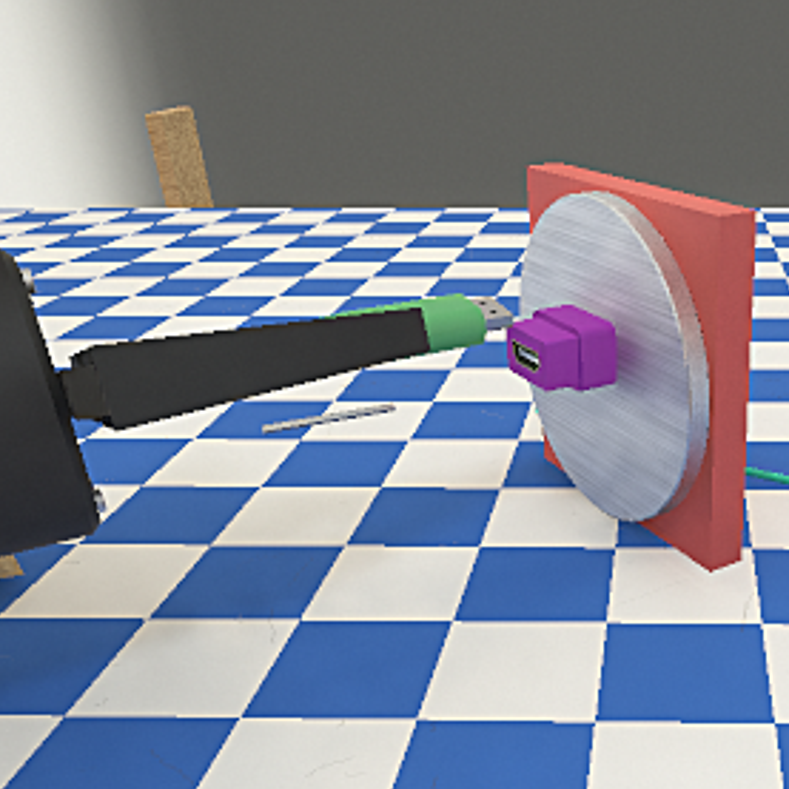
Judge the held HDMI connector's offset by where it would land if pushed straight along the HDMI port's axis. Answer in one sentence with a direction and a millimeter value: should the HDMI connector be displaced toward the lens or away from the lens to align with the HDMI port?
It should be displaced 5.3 mm away from the lens.
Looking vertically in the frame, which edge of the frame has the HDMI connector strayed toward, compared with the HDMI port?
The top edge
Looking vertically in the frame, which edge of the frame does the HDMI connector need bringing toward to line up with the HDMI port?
The bottom edge
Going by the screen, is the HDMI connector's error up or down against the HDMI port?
The error is up on the screen.
